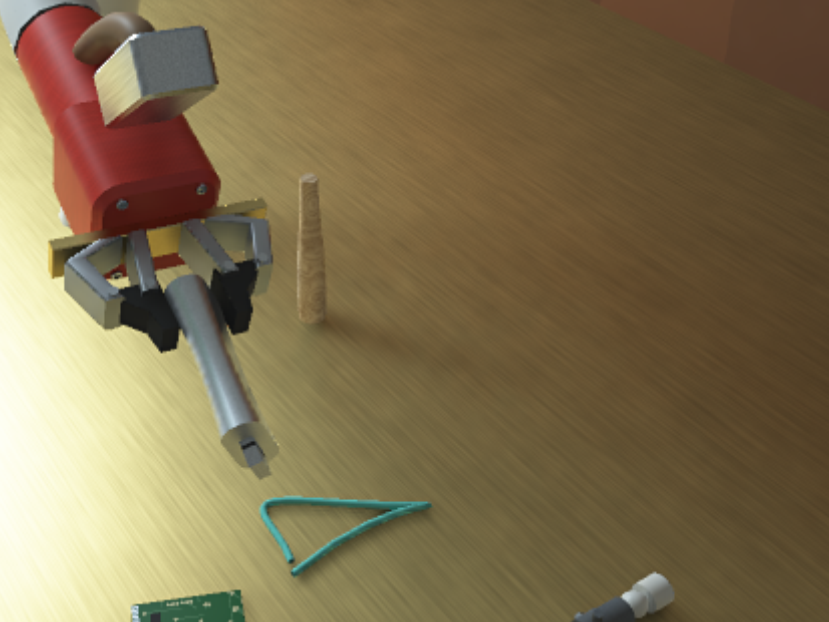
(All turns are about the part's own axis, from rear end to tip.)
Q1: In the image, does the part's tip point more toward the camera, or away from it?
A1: toward
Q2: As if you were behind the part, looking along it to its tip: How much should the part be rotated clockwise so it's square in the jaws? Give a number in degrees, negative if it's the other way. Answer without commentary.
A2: -27
